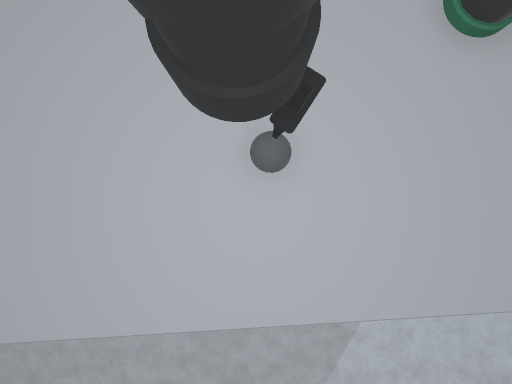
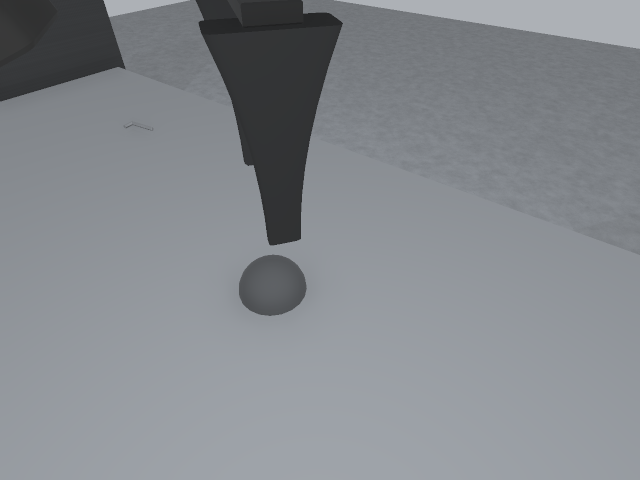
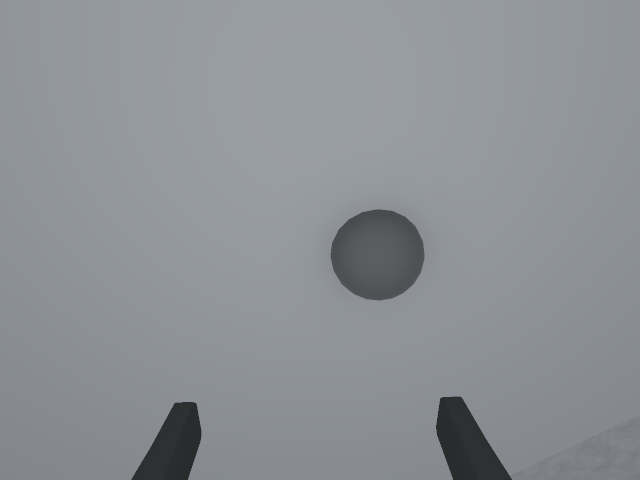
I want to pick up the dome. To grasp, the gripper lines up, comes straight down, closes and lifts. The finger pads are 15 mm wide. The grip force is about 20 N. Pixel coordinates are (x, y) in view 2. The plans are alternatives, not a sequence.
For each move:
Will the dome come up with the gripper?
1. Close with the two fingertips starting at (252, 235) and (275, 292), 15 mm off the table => No
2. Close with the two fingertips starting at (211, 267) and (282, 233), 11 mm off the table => No
